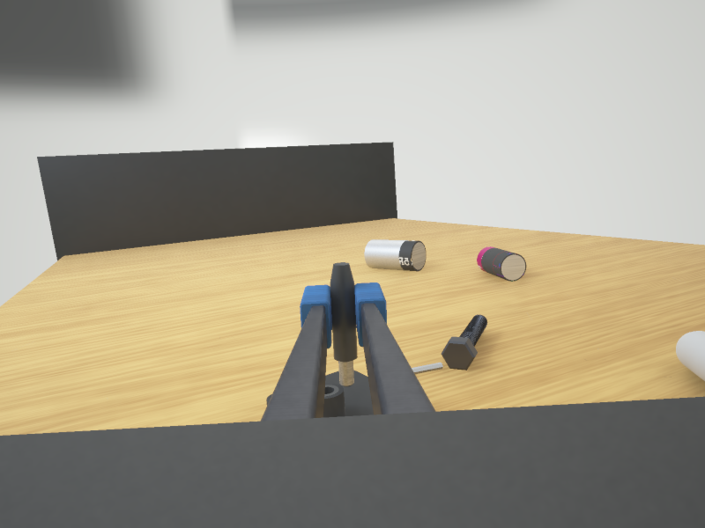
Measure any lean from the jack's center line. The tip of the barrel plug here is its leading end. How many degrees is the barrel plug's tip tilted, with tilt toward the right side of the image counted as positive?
-2°

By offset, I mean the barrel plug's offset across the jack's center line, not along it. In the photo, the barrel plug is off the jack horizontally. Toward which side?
The right side
